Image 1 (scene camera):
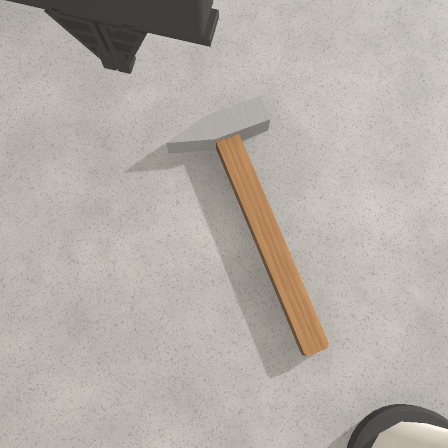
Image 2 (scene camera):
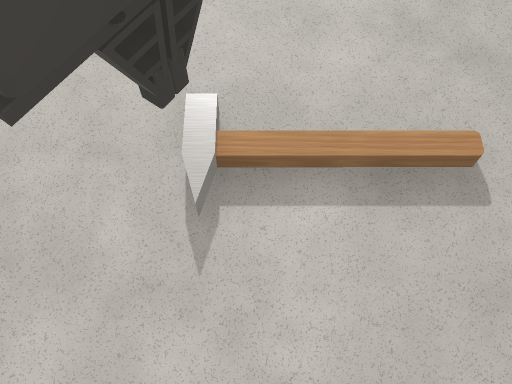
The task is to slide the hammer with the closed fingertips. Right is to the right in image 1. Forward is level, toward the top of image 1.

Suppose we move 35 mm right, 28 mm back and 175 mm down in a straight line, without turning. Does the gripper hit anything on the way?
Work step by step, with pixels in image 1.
Path of the gripper's tip: (119, 63) to (196, 202)
Height above the table: 157 mm to -19 mm
After 163 mm, a finger hits the table at (201, 190).
Answer: Yes.
